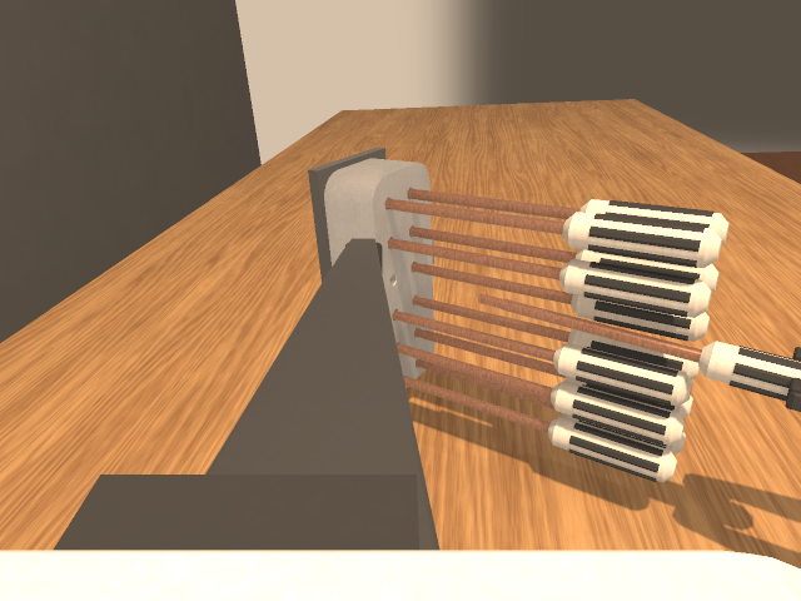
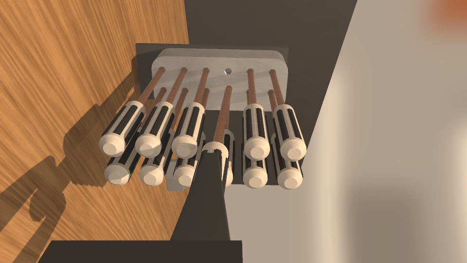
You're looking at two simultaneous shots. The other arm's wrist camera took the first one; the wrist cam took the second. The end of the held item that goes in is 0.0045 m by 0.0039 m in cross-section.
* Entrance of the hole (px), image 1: (393, 280)
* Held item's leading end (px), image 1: (479, 298)
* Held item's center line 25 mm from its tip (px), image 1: (539, 313)
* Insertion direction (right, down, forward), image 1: [-0.83, -0.20, 0.52]
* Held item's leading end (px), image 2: (229, 88)
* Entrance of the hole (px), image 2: (228, 71)
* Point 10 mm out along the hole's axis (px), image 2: (227, 75)
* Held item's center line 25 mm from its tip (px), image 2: (225, 102)
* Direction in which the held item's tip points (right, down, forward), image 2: [0.07, -0.48, 0.88]
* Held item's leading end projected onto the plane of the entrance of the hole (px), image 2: (230, 68)
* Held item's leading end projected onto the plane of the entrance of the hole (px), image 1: (390, 278)

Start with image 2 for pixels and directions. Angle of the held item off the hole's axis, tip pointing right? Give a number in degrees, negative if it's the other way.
3

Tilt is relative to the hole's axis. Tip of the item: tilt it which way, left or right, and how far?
3° to the left

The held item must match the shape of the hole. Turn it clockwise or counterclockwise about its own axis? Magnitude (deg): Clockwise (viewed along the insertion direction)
Unclear from this view: somewhere between 13° clockwise and 29° counterclockwise. I'd look again from closer, or from another side.

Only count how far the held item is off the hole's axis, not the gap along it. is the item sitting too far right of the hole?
yes

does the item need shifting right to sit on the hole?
no

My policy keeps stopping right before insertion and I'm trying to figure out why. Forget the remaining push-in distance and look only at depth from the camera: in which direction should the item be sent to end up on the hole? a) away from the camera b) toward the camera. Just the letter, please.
a

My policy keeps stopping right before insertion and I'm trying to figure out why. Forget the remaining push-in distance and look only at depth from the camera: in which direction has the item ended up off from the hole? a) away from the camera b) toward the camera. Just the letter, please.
b
